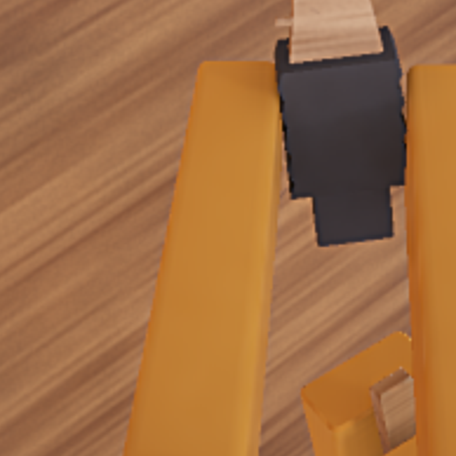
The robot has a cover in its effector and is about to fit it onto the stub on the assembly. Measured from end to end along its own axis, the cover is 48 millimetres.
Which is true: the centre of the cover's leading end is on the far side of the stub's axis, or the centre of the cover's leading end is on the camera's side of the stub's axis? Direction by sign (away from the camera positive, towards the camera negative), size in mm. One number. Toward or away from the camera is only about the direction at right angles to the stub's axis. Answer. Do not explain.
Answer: 1
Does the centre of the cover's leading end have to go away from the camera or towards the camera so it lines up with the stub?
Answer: towards
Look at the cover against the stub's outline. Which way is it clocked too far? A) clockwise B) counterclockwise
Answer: A
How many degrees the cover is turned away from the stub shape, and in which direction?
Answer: 26° clockwise
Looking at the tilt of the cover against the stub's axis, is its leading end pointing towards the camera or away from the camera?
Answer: towards
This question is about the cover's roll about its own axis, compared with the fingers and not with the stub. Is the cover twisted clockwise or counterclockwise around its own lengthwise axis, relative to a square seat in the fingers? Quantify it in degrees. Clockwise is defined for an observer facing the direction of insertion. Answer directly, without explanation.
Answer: counterclockwise, 6°
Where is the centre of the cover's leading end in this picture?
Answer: [353, 226]
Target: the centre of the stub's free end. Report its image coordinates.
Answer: [390, 381]
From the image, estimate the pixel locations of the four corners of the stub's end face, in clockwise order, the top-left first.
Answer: [368, 385], [401, 365], [413, 377], [379, 397]
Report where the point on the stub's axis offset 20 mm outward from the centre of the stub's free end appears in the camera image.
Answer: [365, 264]
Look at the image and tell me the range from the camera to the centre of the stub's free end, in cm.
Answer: 22.4 cm
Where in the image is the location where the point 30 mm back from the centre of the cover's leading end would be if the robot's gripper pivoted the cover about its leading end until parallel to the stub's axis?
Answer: [310, 27]
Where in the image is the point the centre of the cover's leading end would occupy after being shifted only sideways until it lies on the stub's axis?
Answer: [359, 232]
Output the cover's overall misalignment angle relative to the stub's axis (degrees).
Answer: 6°
